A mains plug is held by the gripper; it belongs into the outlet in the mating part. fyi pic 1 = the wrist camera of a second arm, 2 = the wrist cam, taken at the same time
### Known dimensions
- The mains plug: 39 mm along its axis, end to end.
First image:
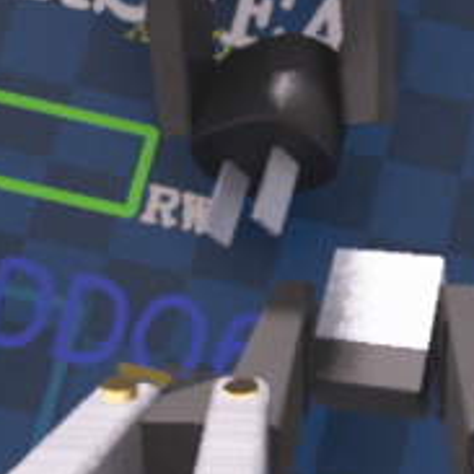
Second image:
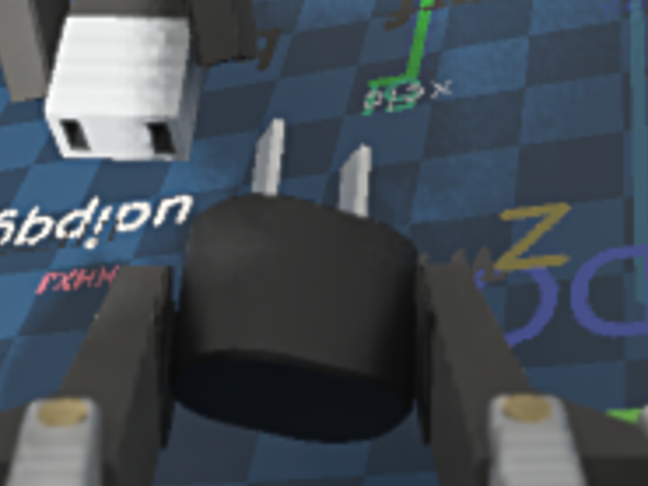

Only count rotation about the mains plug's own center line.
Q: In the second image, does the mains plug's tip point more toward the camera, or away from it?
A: Away
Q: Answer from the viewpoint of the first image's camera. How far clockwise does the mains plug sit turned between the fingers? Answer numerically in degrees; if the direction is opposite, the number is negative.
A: -22
